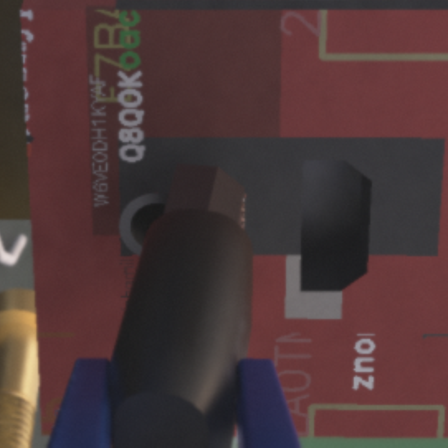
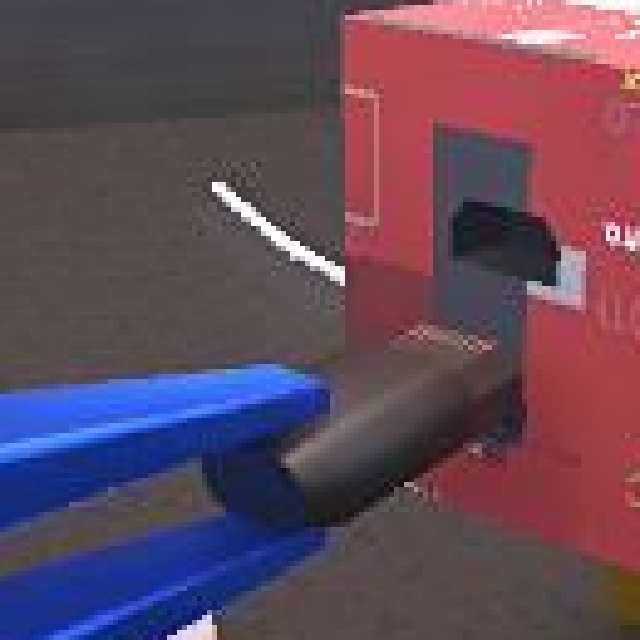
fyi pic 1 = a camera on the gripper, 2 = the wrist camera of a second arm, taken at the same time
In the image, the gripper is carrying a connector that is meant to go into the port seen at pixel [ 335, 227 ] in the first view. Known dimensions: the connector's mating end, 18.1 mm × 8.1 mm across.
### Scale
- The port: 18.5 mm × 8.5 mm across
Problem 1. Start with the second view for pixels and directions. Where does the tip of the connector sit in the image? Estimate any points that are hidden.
(464, 361)
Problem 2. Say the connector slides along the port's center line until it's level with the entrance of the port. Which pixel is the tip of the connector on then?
(488, 354)
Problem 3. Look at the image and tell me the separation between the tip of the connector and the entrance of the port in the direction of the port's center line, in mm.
4.4
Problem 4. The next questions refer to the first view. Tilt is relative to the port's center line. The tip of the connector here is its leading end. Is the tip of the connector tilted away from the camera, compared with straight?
No
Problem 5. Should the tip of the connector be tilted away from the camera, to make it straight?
Yes
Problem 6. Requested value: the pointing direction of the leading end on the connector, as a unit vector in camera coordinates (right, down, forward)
[0.15, -0.46, 0.88]
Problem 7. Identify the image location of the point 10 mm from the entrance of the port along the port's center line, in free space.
(342, 268)
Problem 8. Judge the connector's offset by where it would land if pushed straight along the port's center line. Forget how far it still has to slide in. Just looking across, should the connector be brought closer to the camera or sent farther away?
farther away
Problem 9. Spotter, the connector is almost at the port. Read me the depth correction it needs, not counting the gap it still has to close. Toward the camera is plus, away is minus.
-3.6 mm
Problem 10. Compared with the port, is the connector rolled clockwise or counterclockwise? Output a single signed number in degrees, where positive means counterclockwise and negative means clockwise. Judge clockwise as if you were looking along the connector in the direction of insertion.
-1
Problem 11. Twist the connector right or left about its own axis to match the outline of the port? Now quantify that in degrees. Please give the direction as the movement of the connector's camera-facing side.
1 deg left
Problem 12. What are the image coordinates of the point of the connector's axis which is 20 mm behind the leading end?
(188, 331)
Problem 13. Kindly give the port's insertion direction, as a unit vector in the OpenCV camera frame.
[0.03, -0.37, 0.93]
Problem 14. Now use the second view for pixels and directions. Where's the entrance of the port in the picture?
(504, 240)
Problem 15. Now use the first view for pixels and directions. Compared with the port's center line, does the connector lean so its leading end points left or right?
right
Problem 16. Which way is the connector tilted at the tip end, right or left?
Right
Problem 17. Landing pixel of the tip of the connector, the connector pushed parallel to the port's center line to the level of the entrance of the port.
(210, 211)
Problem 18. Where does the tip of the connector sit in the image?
(210, 228)
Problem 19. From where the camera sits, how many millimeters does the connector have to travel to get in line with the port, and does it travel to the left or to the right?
15.2 mm, to the right
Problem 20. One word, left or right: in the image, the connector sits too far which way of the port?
left
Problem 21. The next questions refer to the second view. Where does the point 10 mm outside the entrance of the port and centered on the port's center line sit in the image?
(448, 255)
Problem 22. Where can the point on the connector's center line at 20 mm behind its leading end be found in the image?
(363, 421)
